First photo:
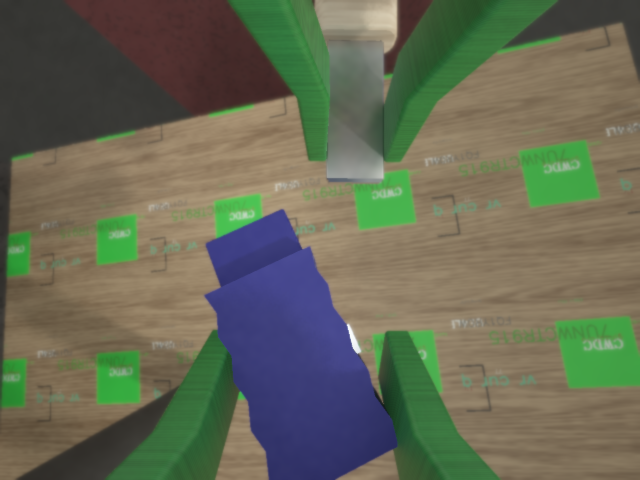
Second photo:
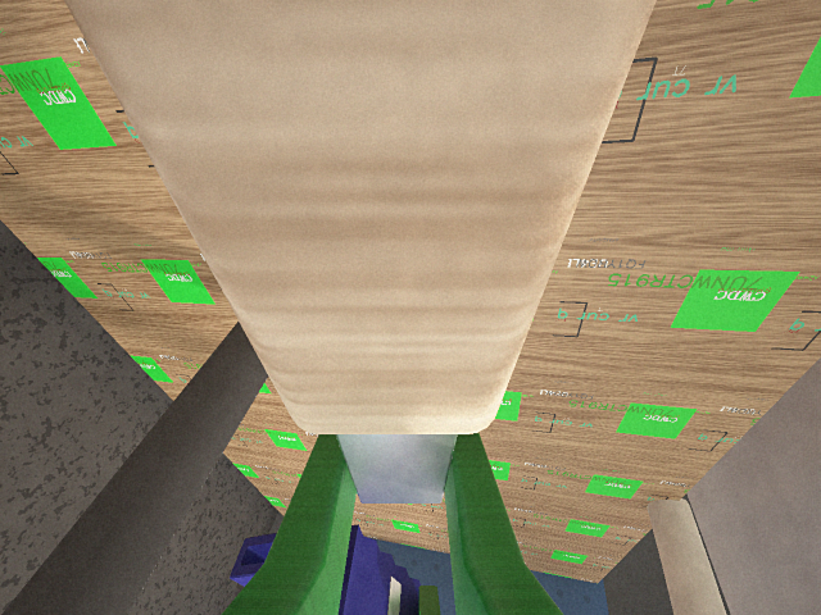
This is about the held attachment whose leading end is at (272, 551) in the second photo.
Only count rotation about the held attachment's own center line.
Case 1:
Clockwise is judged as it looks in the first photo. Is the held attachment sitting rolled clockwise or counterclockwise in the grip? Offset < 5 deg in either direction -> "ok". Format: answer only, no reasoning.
ok
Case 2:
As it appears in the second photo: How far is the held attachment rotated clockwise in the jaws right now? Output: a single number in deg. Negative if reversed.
3
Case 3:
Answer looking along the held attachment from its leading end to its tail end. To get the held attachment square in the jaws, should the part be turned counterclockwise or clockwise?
counterclockwise
